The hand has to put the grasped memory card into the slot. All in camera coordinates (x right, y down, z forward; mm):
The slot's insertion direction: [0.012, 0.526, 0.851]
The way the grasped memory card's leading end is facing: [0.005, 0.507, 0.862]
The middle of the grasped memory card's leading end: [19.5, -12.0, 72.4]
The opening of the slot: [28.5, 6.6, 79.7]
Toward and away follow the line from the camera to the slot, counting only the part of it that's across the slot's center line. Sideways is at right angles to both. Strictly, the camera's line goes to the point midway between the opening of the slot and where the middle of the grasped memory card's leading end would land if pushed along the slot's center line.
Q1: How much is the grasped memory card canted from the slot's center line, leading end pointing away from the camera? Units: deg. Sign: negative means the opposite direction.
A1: +0.9
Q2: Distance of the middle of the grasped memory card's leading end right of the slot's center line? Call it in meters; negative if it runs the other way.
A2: -0.014
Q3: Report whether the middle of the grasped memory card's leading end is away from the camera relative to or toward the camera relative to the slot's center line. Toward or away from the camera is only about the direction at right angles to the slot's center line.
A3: away
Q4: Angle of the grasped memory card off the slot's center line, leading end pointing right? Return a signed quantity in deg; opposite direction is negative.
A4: -1.0
